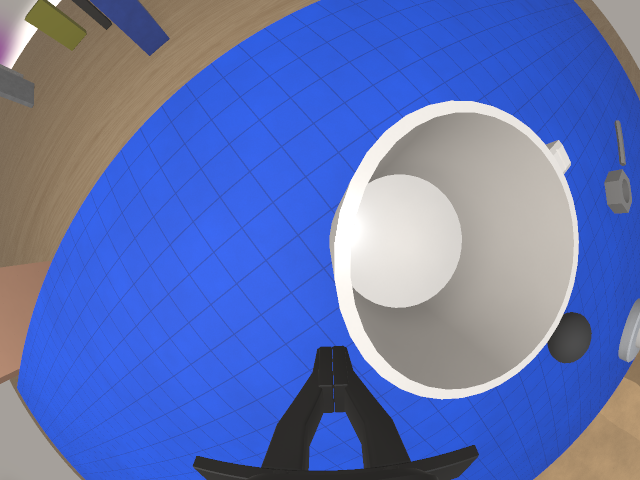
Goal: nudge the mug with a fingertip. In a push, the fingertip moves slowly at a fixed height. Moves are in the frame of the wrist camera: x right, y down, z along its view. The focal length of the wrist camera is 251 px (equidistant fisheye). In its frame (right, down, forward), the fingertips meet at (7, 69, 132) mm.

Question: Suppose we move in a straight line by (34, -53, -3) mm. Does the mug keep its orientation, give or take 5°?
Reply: Yes
